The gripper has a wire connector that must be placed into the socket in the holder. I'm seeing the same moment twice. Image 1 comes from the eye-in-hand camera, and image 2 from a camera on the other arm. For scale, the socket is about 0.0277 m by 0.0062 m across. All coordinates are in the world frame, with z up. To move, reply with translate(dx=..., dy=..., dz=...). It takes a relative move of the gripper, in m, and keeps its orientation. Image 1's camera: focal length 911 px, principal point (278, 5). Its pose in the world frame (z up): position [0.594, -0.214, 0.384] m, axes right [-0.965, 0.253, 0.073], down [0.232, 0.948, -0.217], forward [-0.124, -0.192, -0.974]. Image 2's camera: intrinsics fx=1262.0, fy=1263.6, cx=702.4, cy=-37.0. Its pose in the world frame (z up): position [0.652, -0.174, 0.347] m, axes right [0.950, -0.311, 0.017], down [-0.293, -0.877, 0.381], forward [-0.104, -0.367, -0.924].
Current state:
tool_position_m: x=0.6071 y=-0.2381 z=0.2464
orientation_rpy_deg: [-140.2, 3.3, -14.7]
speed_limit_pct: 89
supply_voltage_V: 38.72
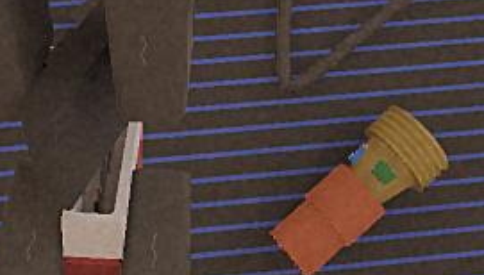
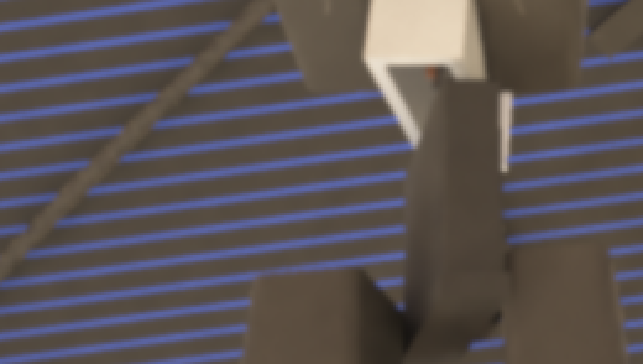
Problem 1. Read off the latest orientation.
[-140.2, 3.3, -14.7]
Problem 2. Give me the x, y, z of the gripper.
x=0.6071 y=-0.2381 z=0.2464
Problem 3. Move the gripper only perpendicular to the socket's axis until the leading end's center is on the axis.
translate(dx=-0.0016, dy=-0.0011, dz=-0.0012)
